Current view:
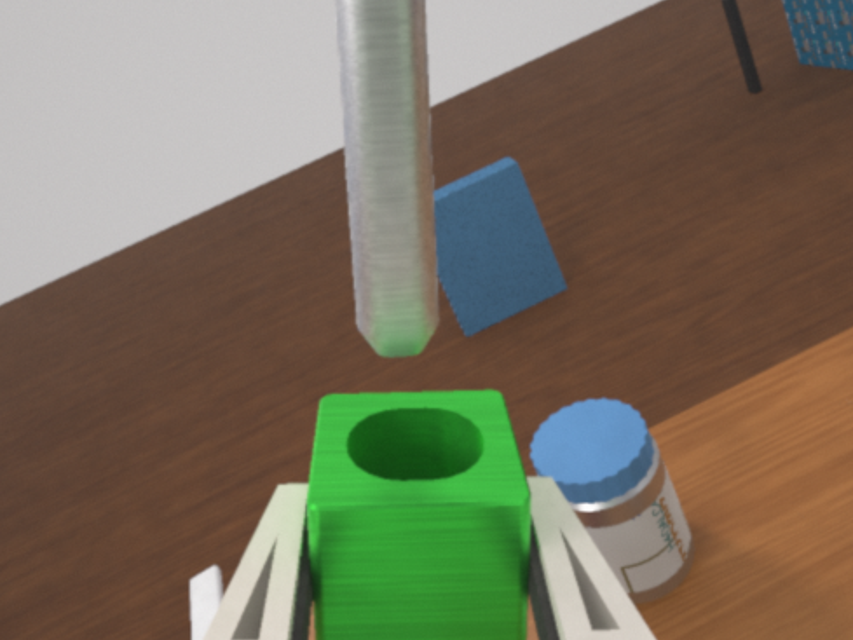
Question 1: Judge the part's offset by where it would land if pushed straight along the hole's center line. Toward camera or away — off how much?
5.0 mm away from the camera.
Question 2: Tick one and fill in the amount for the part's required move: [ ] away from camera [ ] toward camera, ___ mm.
Toward camera, 5.0 mm
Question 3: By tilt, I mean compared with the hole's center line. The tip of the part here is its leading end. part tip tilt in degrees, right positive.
2
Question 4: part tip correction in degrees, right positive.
-2
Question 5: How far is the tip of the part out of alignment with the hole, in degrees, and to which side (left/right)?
2 degrees, right
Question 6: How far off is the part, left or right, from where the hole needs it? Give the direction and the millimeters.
2.0 mm left
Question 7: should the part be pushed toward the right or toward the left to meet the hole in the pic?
toward the right
